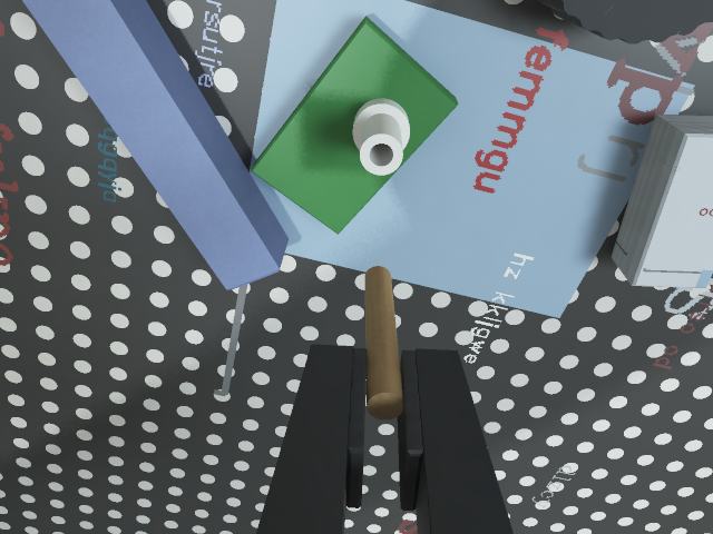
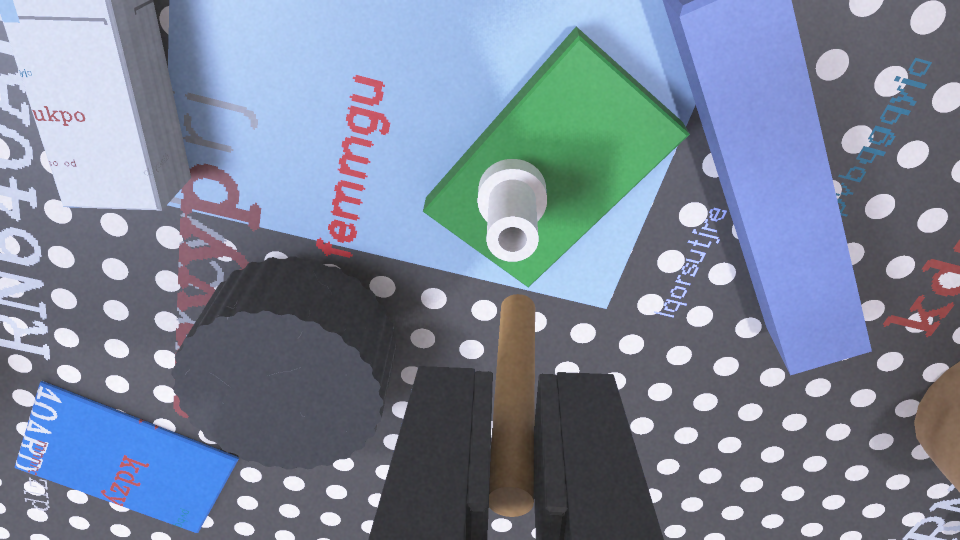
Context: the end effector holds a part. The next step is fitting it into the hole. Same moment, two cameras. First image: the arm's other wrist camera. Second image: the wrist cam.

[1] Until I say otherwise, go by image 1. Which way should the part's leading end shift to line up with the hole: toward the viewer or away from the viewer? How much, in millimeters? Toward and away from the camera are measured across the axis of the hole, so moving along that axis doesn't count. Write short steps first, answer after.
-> Image 1: tip at (377, 277), hole at (381, 155)
Image 2: tip at (518, 307), hole at (512, 239)
Let g be the gap along the axis, d the offset away from image 1's camera, and s the offset to the right in image 1
s ≈ -0.6 mm
In image 1 it looks 18.6 mm out along the axis: 0.34 g + 0.94 d + 0.01 s = 18.6
In image 2 it looks 8.2 mm out along the axis: 0.5 g - 0.87 d - 0.01 s = 8.2
Solving: g = 31.2 mm, d = 8.5 mm
So: 8.5 mm toward

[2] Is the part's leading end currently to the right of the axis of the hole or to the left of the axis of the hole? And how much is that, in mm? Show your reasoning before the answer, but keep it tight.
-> Tip at (377, 277), hole at (381, 155)
Gap along the axis ≈ 31.1 mm
Pushed straight in, it lands at (378, 194)
Its miss has a component of 2.9 px to the left
Scale that way ≈ 5.0 px/mm
Offset = 2.9 / 5.0 = 0.6 mm
So: 0.6 mm left

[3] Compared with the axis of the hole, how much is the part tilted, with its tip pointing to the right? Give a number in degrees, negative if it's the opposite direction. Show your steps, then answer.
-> Tip at (377, 277)
20 mm back along its center line: (382, 360)
If it were straight, that would be at (377, 365)
The difference has a component of 5.5 px to the right
At about 8.12 px/mm, that's 5.5 / 8.12 = 0.7 mm
Its tail end leans asin(0.7 / 20) = 2° that way, so its tip points to the left
So: -2

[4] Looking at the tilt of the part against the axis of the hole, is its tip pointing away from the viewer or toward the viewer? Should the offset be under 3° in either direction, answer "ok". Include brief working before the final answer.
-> If it were straight, the part would be seen about 33° from end-on
It's seen about 31° from end-on
Its tail end leans 33 - 31 = 2° toward the viewer, so its tip points away from the viewer
So: ok
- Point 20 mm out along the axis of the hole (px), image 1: (381, 197)
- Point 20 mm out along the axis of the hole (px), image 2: (512, 311)
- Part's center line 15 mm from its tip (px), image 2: (514, 397)
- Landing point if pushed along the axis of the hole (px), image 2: (516, 192)
